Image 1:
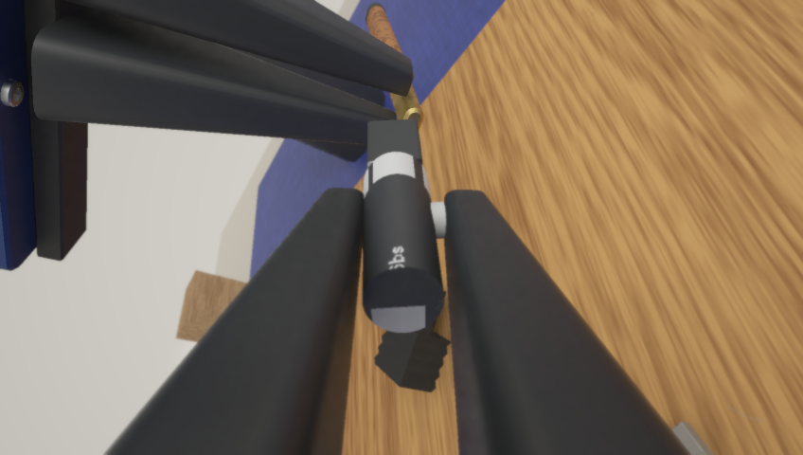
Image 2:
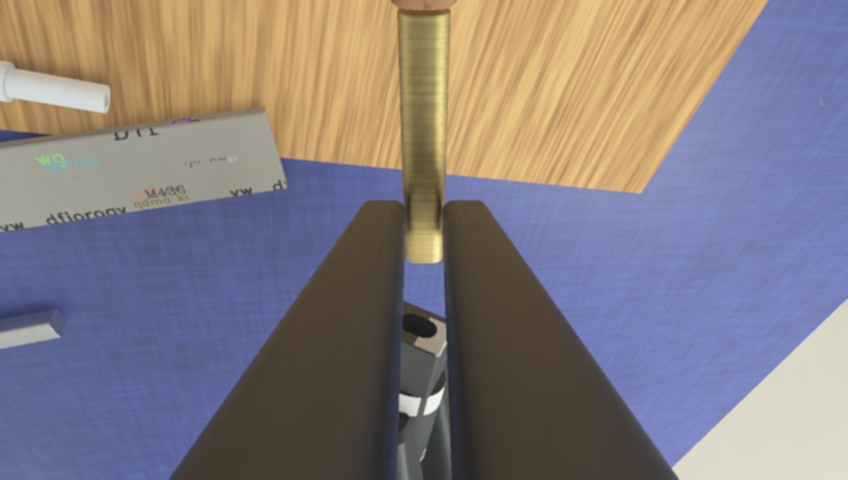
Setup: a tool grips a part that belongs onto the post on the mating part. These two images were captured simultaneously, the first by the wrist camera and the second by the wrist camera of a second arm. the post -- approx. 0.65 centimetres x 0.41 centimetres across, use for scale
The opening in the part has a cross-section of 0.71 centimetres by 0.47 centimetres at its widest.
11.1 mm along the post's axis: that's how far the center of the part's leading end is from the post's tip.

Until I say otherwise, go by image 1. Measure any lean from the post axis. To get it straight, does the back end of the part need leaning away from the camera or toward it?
Toward the camera
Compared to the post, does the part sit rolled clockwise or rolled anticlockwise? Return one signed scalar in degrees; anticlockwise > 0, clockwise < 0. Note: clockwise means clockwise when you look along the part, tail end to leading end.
23
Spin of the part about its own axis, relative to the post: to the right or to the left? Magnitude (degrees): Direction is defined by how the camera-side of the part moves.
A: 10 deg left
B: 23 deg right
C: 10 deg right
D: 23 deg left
D
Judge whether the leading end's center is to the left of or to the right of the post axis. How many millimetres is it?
Left, 5 mm
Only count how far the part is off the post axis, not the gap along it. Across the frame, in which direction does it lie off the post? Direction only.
left
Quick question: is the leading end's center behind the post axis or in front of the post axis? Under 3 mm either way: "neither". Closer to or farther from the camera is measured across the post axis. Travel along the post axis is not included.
neither
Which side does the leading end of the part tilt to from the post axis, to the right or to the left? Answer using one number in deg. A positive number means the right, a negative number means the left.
7
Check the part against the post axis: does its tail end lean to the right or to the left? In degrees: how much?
Left, 7 deg
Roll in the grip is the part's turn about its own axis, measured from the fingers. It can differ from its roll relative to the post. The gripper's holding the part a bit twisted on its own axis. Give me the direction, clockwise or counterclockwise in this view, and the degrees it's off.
Counterclockwise, 2°
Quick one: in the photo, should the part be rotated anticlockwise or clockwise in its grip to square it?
It should be rotated clockwise in its grip.
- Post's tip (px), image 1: (412, 123)
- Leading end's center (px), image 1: (393, 145)
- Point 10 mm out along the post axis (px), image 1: (420, 145)
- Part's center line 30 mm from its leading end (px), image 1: (401, 263)
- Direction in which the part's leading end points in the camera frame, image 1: [-0.05, -0.70, 0.71]
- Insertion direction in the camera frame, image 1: [-0.13, -0.59, 0.80]
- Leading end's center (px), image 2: (418, 325)
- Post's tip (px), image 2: (424, 258)
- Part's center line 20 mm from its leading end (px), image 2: (402, 394)
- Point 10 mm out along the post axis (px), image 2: (424, 299)
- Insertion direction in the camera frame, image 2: [0.00, -0.78, -0.63]
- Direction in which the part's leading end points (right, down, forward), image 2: [0.16, -0.78, -0.60]
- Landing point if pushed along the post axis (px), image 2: (417, 279)
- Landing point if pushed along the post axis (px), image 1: (387, 121)
